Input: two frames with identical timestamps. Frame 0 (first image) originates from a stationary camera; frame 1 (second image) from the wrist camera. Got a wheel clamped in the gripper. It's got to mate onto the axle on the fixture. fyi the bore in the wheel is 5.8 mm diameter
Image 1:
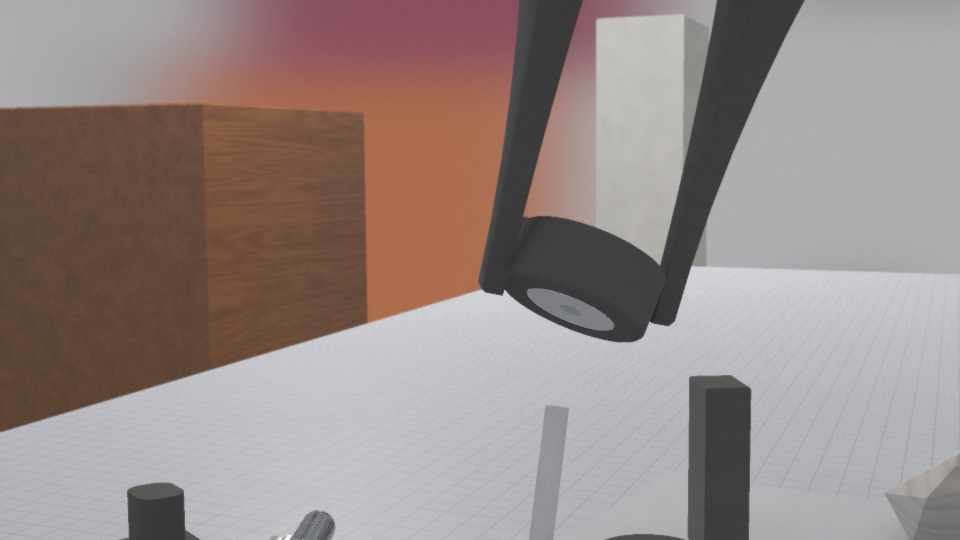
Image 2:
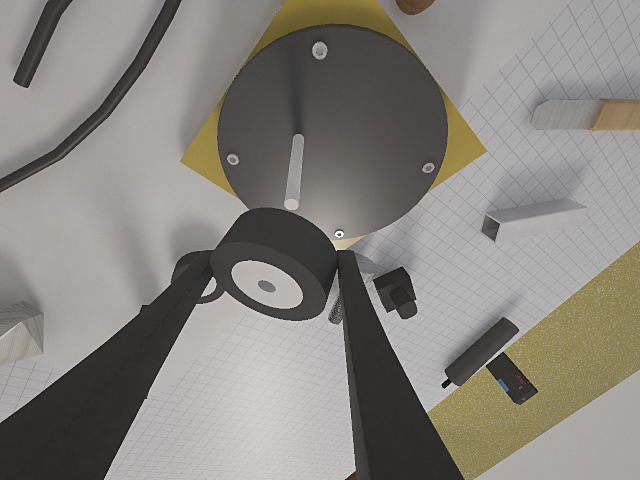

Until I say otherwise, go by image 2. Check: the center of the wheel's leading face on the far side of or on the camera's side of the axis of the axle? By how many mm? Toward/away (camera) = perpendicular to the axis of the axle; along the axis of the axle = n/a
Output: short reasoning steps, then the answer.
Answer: Image 2: leading end at [285, 249], axle at [291, 204]
Image 1: leading end at [570, 310], axle at [557, 407]
Let g be the gap along the axis, d the offset away from image 2's camera, and s the offset to the right in image 2
s ≈ -0.4 mm
In image 2 it looks 14.9 mm out along the axis: 0.62 g + 0.78 d = 14.9
In image 1 it looks 22.8 mm out along the axis: 1.0 g - 0.07 d + 0.02 s = 22.8
Solving: g = 22.9 mm, d = 0.9 mm
So: 0.9 mm to the far side
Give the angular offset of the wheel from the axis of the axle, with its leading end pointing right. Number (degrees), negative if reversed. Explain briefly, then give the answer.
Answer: Leading end at [285, 249]
10 mm back along its center line: [273, 273]
If it were straight, that would be at [282, 273]
The difference has a component of 9.1 px left
At about 3.31 px/mm, that's 9.1 / 3.31 = 2.7 mm
Its tail end leans asin(2.7 / 10) = 16° that way, so its leading end points right
So: 16
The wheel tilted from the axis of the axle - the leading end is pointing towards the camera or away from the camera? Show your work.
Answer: Leading end at [285, 249]
10 mm back along its center line: [273, 273]
If it were straight, that would be at [282, 273]
The difference has a component of 1.2 px away from the camera
At about 2.03 px/mm, that's 1.2 / 2.03 = 0.6 mm
Its tail end leans asin(0.6 / 10) = 3° that way, so its leading end points towards the camera
So: Towards
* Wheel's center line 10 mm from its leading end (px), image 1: [585, 272]
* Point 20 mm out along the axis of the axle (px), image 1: [567, 321]
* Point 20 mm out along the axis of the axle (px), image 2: [287, 242]
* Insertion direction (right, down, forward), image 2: [0.00, -0.71, 0.71]
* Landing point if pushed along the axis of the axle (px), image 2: [290, 206]
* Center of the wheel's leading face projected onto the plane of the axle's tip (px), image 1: [558, 407]
